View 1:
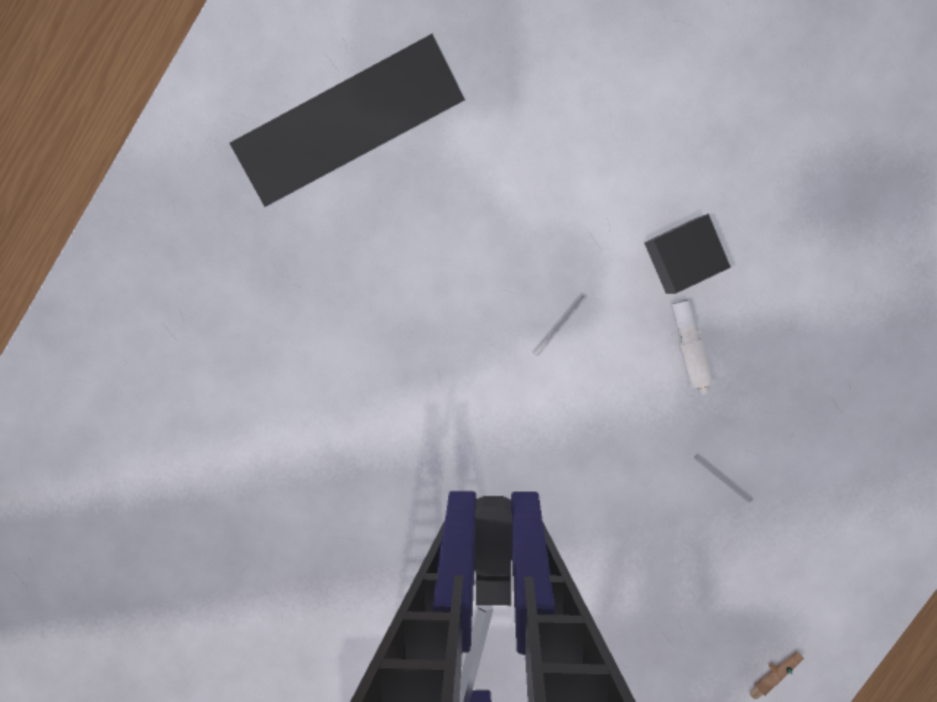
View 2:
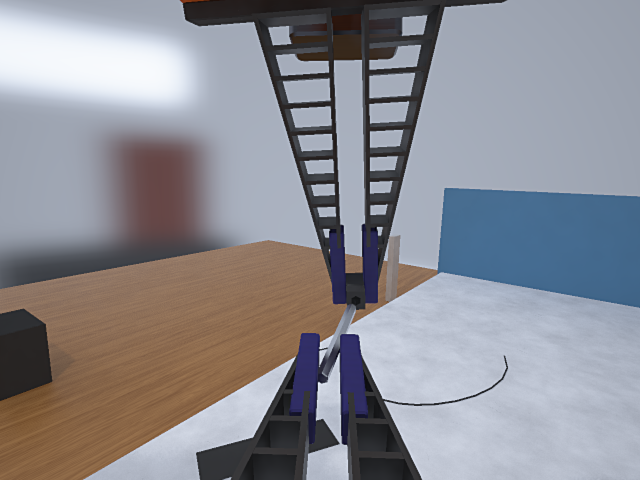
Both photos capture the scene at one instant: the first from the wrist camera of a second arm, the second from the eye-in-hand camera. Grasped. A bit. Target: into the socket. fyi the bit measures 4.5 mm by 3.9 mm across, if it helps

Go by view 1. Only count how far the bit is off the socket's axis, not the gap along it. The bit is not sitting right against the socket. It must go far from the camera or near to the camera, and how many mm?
Near to the camera, by 1 mm.
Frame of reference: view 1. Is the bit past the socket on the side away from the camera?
Yes
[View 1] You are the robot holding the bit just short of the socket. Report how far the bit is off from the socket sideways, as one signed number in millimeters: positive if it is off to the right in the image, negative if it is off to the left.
-2 mm
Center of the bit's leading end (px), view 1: [485, 605]
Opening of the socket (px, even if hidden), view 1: [493, 592]
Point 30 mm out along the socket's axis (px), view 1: [493, 697]
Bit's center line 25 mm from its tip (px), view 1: [463, 688]
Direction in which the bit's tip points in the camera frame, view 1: [0.21, -0.95, -0.22]
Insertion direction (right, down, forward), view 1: [-0.01, -0.98, -0.22]
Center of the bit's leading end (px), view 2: [351, 308]
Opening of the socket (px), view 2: [355, 300]
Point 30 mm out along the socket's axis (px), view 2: [358, 337]
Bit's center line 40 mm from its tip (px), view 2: [328, 361]
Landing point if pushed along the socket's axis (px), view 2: [351, 303]
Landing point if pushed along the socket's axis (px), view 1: [485, 589]
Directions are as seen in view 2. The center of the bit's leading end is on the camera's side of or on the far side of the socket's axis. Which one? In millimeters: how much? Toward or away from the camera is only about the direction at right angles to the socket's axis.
Far side, 1 mm
